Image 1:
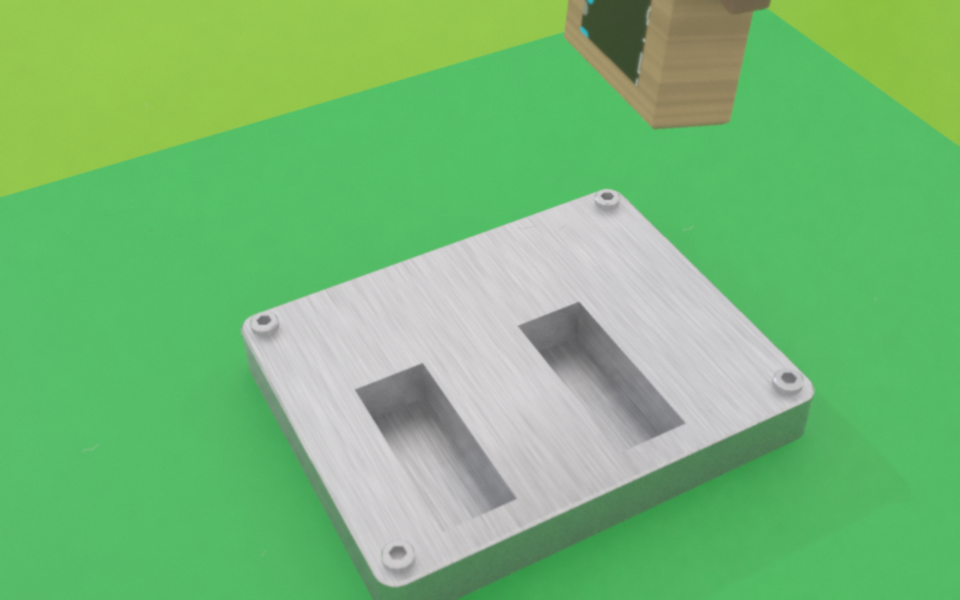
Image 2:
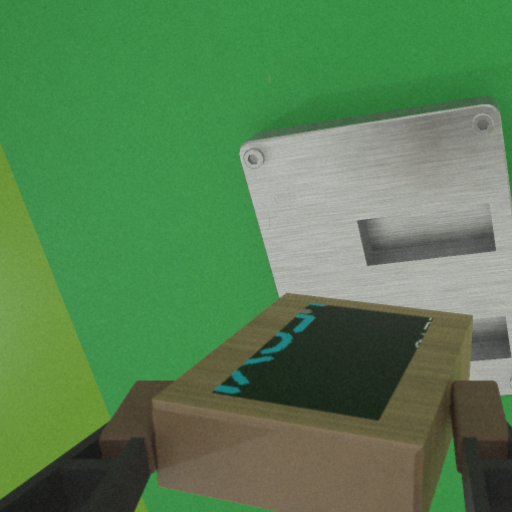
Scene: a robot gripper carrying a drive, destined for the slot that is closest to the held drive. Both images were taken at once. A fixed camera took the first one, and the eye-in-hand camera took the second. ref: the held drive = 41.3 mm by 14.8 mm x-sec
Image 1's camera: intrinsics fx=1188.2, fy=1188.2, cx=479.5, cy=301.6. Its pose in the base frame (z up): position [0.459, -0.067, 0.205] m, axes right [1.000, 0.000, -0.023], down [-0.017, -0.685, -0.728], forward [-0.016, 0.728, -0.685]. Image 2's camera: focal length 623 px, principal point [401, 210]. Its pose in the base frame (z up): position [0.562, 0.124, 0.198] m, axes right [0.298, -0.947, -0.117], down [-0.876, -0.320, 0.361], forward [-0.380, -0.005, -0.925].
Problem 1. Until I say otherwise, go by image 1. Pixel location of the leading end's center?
[640, 81]
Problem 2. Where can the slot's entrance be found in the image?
[598, 372]
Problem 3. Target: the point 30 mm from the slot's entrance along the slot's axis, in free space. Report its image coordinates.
[604, 271]
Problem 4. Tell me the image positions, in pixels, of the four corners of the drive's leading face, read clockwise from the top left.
[569, 42], [629, 40], [721, 125], [653, 129]
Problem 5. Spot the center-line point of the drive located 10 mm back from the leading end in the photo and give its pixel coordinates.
[649, 29]
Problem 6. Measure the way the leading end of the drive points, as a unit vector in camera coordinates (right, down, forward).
[-0.08, 0.83, 0.55]
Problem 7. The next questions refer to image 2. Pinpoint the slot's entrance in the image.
[426, 235]
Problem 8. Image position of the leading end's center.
[376, 334]
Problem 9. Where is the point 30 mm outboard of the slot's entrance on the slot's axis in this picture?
[417, 278]
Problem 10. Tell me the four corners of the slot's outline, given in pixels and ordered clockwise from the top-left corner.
[356, 220], [489, 203], [496, 251], [367, 266]
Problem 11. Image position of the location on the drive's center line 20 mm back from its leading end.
[346, 376]
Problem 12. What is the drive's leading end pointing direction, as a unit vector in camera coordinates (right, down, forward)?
[0.25, -0.21, 0.95]
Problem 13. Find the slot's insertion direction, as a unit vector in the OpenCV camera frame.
[0.12, -0.36, 0.93]
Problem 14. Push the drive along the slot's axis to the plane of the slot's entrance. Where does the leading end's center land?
[410, 214]
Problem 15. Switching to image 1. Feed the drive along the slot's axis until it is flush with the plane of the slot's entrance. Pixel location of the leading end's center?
[618, 349]
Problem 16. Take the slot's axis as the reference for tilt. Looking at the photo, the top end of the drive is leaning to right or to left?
right
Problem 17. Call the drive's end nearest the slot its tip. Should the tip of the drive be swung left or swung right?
It should be swung right.
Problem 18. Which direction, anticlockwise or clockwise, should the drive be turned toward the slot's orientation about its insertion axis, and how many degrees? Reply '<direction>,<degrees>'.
anticlockwise,10
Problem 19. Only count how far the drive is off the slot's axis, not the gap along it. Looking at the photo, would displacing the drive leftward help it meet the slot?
Yes
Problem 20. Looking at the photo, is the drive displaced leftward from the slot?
No
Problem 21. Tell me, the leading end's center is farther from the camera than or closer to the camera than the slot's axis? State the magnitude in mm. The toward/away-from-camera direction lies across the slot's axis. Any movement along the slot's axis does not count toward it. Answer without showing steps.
8 mm farther
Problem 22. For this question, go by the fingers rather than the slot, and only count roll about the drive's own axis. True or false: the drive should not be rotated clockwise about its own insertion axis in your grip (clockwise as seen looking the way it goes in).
True
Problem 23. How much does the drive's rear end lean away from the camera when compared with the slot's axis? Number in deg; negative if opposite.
11
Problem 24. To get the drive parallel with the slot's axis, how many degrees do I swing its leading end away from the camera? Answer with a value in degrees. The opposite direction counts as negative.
11
